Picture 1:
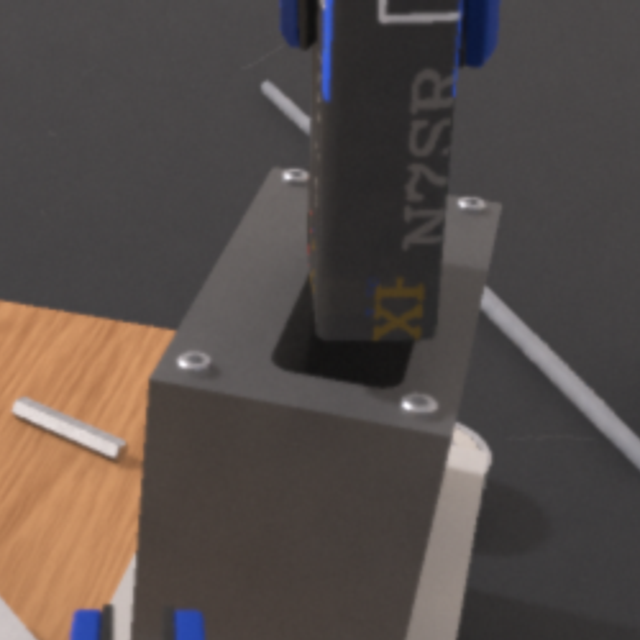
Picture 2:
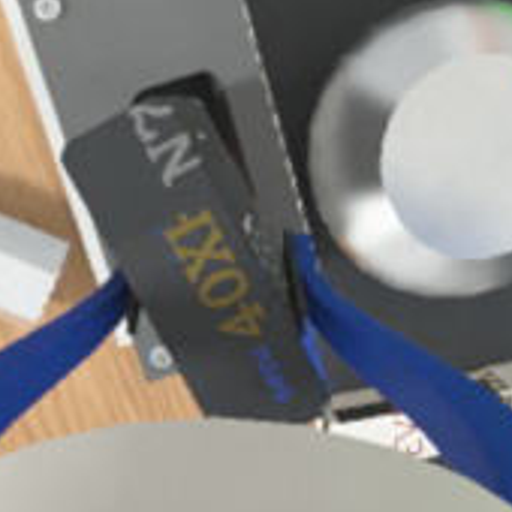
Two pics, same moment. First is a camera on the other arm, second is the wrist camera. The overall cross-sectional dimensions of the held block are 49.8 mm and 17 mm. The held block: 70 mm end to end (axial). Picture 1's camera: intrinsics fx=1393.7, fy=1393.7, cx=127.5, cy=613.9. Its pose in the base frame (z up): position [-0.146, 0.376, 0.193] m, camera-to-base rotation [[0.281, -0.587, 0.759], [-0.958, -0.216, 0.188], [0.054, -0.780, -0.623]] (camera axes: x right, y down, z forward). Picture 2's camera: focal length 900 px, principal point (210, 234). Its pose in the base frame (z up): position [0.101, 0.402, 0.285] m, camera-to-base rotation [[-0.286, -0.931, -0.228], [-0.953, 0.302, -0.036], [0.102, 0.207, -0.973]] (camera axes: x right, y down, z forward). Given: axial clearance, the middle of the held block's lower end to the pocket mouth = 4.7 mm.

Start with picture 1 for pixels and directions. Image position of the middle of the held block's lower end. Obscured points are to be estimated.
(365, 287)
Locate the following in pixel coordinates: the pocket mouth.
(360, 304)
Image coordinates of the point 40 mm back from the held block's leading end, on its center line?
(379, 12)
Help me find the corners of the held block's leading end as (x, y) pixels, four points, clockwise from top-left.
(306, 242), (405, 241), (438, 341), (317, 342)
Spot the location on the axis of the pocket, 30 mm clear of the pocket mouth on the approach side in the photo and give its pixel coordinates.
(392, 118)
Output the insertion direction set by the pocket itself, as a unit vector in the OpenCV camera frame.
[-0.05, 0.78, 0.62]
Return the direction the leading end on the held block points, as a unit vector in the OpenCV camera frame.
[0.04, 0.86, 0.51]
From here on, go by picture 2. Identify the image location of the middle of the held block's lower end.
(218, 216)
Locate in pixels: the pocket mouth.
(208, 198)
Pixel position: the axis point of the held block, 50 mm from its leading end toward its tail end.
(205, 257)
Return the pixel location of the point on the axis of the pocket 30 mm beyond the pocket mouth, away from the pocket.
(224, 225)
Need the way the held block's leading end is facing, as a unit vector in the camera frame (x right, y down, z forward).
[0.05, -0.15, 0.99]
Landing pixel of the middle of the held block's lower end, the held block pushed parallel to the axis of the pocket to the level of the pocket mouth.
(215, 212)
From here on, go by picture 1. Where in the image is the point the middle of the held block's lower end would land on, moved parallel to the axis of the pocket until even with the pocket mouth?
(360, 314)
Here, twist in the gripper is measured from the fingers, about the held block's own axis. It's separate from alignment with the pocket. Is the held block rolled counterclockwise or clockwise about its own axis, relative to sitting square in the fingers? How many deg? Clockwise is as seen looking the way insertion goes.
Counterclockwise, 29°
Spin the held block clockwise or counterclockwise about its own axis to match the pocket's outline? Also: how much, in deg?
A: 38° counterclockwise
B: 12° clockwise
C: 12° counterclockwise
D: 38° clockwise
B
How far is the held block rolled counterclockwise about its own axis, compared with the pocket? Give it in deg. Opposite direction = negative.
12
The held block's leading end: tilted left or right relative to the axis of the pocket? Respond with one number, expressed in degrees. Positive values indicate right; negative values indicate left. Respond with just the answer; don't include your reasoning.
7
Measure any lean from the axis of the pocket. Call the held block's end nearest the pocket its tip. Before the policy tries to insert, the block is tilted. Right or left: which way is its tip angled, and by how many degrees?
Right, 7 degrees
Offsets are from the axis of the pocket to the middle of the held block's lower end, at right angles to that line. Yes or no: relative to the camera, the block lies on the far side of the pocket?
No
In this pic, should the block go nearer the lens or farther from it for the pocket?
Farther
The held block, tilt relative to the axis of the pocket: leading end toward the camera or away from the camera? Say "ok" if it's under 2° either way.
Toward
